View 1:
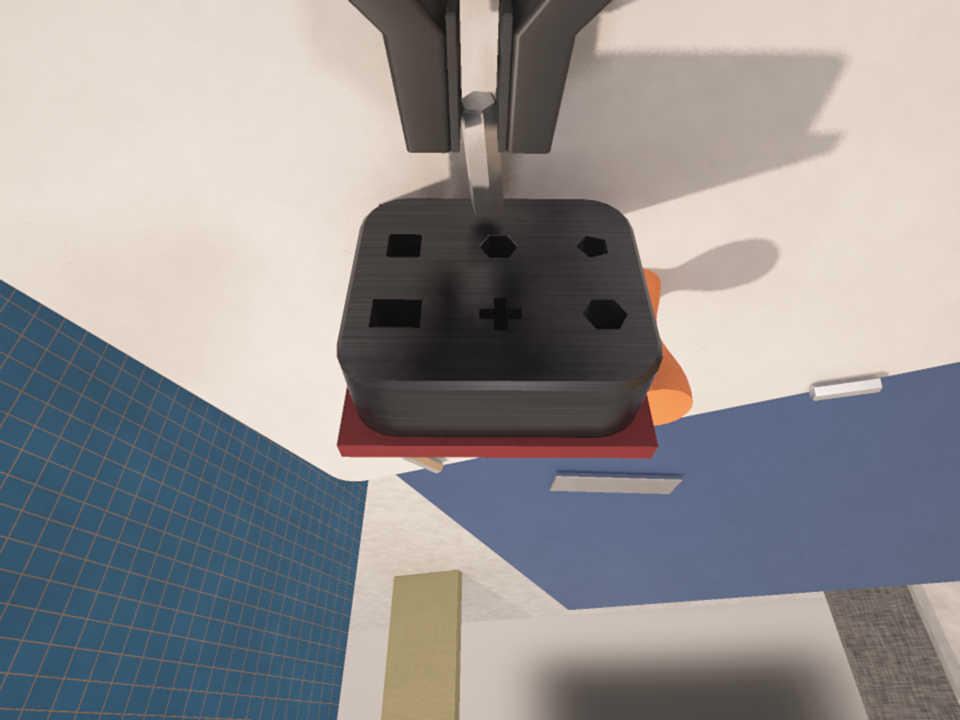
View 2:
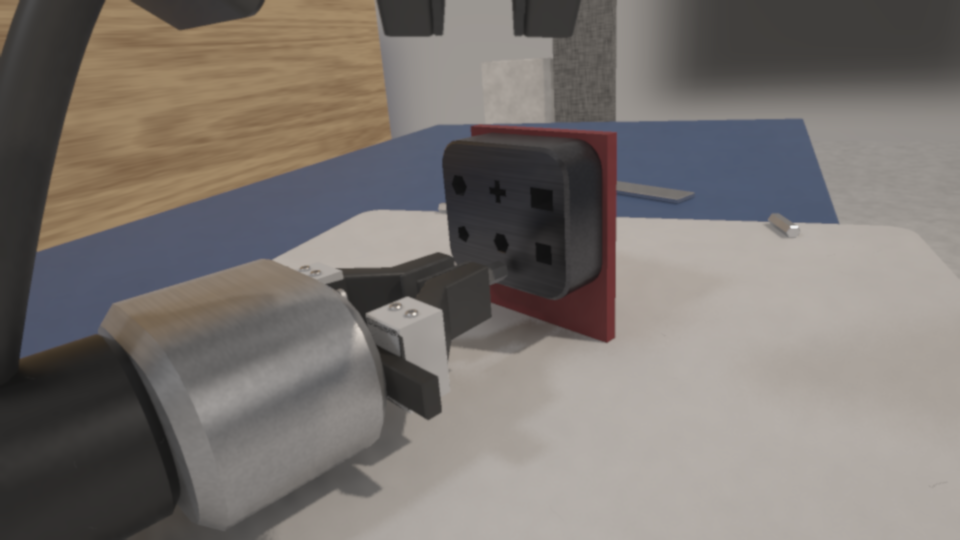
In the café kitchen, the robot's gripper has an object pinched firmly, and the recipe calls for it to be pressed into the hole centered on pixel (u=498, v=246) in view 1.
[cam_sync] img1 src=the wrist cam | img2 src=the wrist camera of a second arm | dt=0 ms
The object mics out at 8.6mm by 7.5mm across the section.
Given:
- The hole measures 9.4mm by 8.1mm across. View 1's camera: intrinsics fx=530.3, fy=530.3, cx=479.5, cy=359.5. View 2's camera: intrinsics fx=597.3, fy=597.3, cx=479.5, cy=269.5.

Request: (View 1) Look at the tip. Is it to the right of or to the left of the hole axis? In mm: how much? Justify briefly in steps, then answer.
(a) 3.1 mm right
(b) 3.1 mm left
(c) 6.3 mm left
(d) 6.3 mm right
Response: Tip at (487, 207), hole at (498, 246)
Gap along the axis ≈ 3.4 mm
Pushed straight in, it lands at (487, 218)
Its miss has a component of 12.0 px to the left
Scale that way ≈ 3.87 px/mm
Offset = 12.0 / 3.87 = 3.1 mm
Answer: b
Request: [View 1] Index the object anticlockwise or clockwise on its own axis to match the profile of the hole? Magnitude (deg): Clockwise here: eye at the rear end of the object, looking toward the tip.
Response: 16° anticlockwise
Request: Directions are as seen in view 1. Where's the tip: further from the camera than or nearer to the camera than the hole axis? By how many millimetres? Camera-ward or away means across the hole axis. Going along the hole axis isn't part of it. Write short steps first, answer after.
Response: View 1: tip at (487, 207), hole at (498, 246)
View 2: tip at (501, 269), hole at (500, 243)
Let g be the gap along the axis, d the offset away from view 1's camera, and s the offset to the right in view 1
s ≈ -3.1 mm
In view 1 it looks 9.6 mm out along the axis: 0.74 g + 0.67 d + 0.01 s = 9.6
In view 2 it looks 10.8 mm across the axis (down is positive): 0.89 d - 0.46 s = 10.8
Solving: g = 3.5 mm, d = 10.5 mm
Answer: 10.5 mm further
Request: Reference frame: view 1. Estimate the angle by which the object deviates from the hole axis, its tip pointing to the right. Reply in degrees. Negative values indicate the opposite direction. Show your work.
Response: Tip at (487, 207)
20 mm back along its center line: (481, 140)
If it were straight, that would be at (489, 136)
The difference has a component of 7.7 px to the left
At about 4.39 px/mm, that's 7.7 / 4.39 = 1.8 mm
Its rear end leans asin(1.8 / 20) = 5° that way, so its tip points to the right
Answer: 5
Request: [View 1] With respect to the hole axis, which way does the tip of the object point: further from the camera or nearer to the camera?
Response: Further
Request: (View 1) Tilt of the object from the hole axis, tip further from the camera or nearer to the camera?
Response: Further
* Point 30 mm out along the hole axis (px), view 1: (503, 136)
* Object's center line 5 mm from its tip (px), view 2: (493, 272)
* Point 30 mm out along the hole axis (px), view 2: (448, 263)
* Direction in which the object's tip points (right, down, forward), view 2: [0.65, -0.24, 0.72]
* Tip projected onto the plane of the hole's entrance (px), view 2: (506, 267)
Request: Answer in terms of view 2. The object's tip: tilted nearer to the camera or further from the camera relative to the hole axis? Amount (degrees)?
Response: 7° further
